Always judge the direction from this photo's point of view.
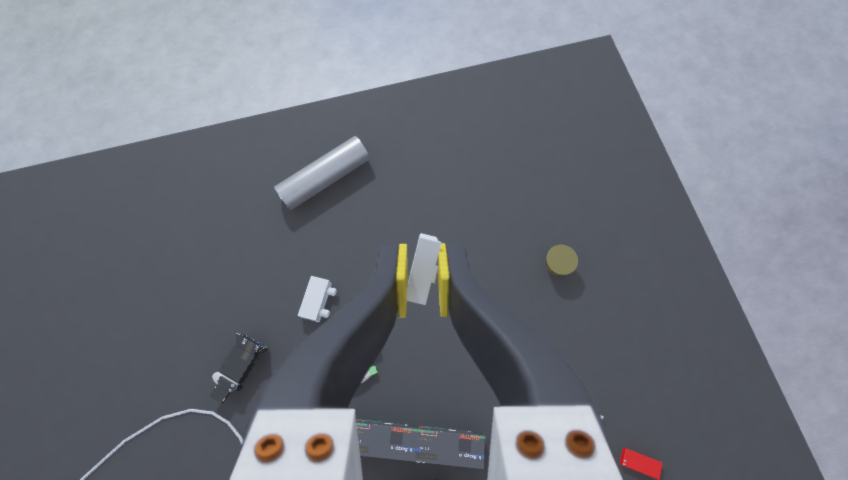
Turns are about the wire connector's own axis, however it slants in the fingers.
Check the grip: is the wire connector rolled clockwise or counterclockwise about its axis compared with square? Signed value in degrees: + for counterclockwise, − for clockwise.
-15
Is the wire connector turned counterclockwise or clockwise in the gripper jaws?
Clockwise
